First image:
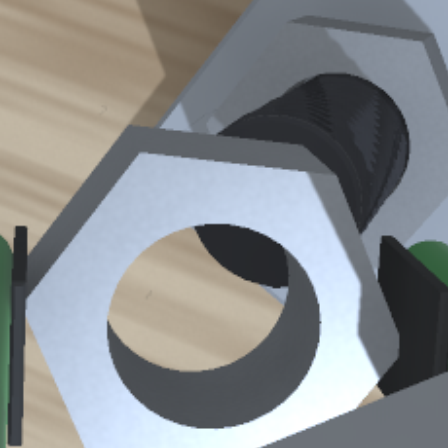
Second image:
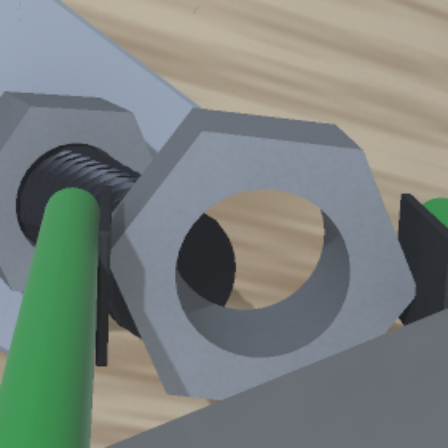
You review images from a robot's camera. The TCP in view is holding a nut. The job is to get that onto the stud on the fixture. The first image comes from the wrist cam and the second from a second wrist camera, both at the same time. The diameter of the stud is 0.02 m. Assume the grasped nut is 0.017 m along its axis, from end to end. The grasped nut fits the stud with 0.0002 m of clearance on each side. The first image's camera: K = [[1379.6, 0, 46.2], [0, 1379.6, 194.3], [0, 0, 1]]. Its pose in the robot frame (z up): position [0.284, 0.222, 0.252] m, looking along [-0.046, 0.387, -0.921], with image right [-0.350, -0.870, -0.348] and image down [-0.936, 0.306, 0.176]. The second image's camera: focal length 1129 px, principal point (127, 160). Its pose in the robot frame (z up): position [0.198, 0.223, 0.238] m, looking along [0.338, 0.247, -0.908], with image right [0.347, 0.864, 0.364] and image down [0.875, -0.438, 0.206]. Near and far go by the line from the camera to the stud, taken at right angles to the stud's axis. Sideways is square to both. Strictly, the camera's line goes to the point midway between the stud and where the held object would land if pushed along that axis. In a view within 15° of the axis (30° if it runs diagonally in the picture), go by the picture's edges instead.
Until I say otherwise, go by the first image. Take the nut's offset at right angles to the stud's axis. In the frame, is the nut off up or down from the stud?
down

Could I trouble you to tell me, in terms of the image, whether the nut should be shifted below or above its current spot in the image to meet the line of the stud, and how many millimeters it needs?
Above, 8 mm

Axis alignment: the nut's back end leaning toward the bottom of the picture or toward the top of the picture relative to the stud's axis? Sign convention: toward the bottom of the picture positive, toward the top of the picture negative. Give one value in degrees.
+1

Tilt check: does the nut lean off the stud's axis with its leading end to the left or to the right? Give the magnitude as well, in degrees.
Left, 21°

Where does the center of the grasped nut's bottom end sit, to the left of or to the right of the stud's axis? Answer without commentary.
Left

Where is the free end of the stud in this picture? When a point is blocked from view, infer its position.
(272, 202)

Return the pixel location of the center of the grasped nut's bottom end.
(193, 280)

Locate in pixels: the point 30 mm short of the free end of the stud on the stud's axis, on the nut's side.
(206, 263)

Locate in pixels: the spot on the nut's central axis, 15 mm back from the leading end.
(211, 321)

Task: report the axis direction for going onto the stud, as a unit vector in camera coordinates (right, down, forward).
[0.35, -0.18, 0.92]

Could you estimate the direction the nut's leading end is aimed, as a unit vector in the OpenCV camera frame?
[-0.01, -0.20, 0.98]

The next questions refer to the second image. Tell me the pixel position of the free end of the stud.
(174, 278)

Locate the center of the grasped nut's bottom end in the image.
(246, 235)

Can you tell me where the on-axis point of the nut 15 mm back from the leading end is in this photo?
(260, 269)

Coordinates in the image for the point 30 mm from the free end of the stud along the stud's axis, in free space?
(281, 358)

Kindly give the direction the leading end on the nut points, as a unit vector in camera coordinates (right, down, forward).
[-0.01, -0.20, 0.98]

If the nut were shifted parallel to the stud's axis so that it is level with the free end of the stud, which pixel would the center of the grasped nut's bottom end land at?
(220, 220)

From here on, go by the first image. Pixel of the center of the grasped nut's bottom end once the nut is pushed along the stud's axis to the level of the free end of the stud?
(211, 264)

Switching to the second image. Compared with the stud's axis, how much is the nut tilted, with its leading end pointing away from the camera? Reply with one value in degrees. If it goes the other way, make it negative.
+18
